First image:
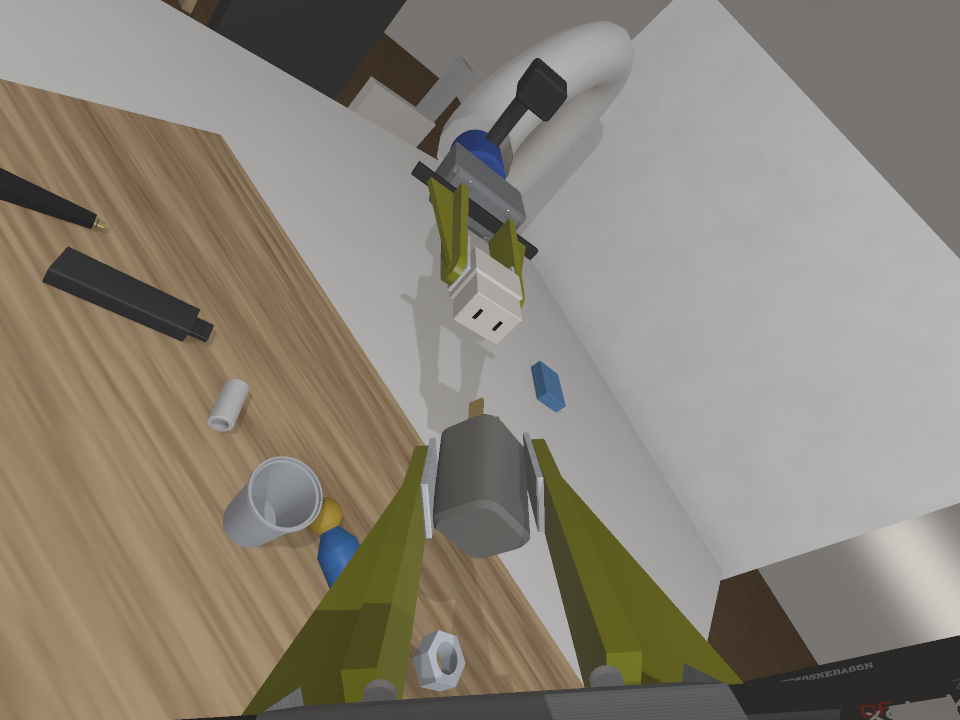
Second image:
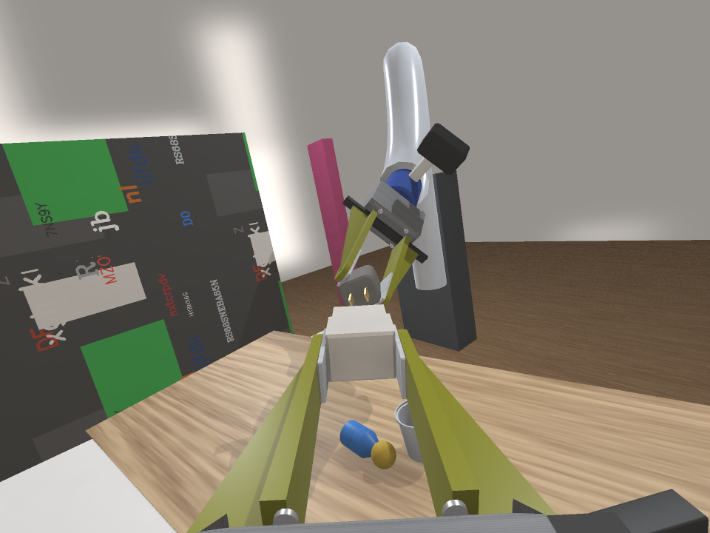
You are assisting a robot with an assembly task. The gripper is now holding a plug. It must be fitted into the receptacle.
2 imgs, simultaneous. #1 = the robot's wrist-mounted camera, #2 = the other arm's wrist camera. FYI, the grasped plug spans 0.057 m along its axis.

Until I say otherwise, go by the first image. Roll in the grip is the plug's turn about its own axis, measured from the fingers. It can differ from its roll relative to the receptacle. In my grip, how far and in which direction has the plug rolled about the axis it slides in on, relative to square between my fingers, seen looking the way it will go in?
30° counterclockwise

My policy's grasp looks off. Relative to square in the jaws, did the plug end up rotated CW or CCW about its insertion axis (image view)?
CCW

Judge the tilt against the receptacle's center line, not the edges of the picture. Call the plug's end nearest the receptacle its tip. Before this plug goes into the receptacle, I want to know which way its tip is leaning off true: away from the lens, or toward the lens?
Away from the lens

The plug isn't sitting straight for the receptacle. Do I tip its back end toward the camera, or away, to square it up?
Away

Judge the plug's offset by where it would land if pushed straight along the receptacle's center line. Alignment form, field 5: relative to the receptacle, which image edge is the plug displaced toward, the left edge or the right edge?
Left edge

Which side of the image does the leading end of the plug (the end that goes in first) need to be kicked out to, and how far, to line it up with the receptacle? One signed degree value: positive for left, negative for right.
3°

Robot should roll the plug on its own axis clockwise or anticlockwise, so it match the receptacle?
anticlockwise

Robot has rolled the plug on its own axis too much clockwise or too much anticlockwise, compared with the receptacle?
clockwise

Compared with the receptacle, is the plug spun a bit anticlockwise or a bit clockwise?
clockwise

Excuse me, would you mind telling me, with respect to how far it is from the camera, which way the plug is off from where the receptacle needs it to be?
Too far from the camera
